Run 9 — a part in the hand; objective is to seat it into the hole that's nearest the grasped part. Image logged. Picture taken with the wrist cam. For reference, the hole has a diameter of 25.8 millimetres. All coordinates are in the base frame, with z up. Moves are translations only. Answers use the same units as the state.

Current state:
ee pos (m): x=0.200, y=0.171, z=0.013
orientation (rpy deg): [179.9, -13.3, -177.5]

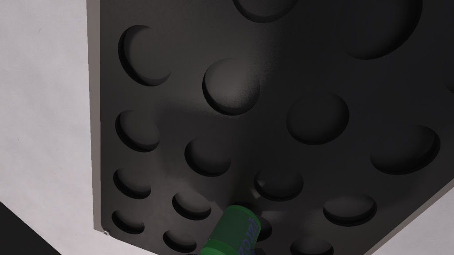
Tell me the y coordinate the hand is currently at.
0.171

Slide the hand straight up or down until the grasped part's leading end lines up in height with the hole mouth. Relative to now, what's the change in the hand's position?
x=0.000, y=0.000, z=-0.003
